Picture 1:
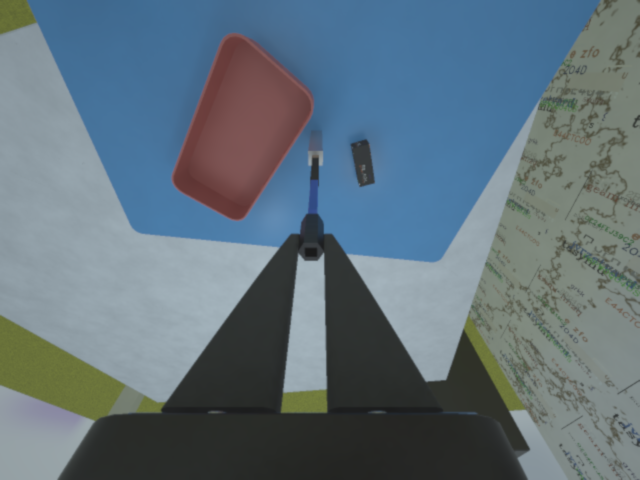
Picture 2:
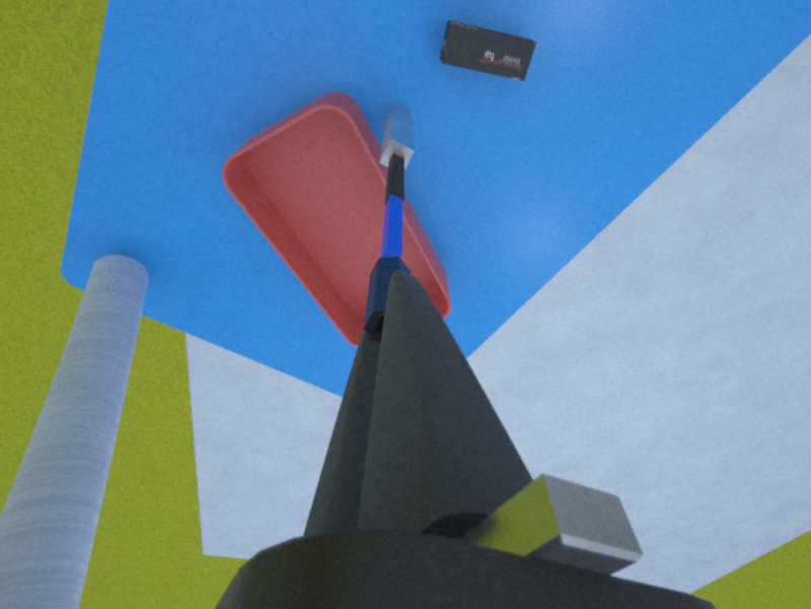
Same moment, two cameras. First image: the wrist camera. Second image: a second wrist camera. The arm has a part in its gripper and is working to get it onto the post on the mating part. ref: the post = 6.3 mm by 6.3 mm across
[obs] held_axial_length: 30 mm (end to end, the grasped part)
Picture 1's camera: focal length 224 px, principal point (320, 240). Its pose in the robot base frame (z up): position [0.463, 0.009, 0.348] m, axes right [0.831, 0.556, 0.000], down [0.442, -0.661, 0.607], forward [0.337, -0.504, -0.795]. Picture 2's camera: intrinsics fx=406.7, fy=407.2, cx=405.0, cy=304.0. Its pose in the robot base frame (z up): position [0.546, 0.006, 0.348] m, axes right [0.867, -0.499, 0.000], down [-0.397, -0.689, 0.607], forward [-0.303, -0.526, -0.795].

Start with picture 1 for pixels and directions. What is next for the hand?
It's lined up and straight, so slide it straight on.
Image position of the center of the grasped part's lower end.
(312, 221)
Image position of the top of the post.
(312, 213)
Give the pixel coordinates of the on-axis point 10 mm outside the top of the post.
(312, 221)
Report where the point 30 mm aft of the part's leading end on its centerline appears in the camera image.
(310, 252)
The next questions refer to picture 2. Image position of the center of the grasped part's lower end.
(390, 271)
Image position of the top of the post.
(391, 257)
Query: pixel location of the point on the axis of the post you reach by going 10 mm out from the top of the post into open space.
(390, 272)
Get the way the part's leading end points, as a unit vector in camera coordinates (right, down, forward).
[0.00, -0.61, 0.79]
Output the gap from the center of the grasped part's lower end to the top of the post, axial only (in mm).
10.0 mm
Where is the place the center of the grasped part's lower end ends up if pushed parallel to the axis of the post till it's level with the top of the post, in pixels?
(391, 257)
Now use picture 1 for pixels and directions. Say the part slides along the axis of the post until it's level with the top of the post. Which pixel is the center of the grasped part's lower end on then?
(312, 213)
